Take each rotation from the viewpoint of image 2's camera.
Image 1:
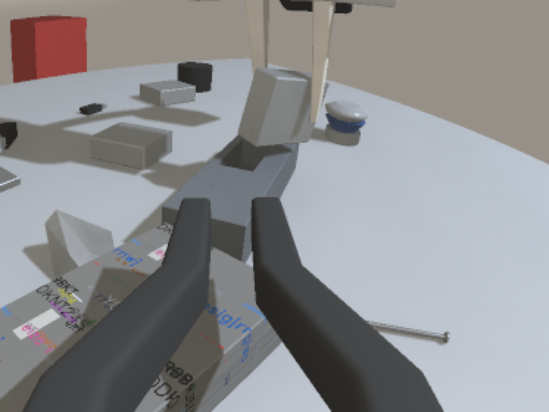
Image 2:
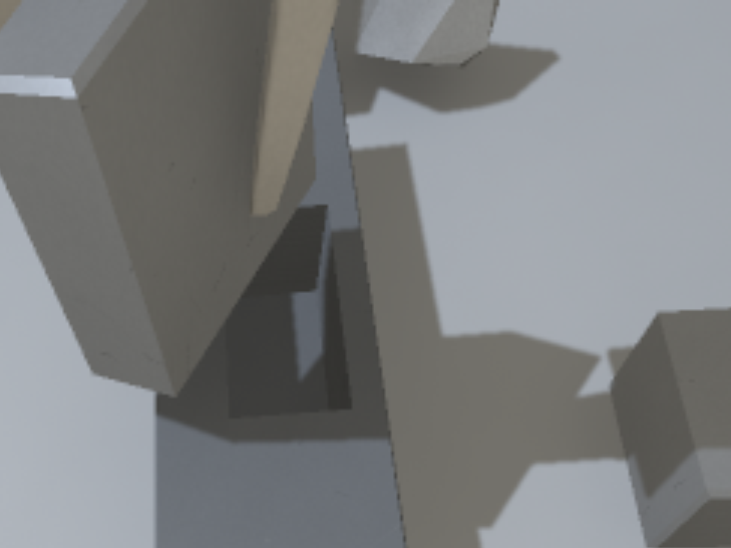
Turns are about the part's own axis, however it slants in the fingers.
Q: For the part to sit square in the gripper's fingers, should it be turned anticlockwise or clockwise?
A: anticlockwise
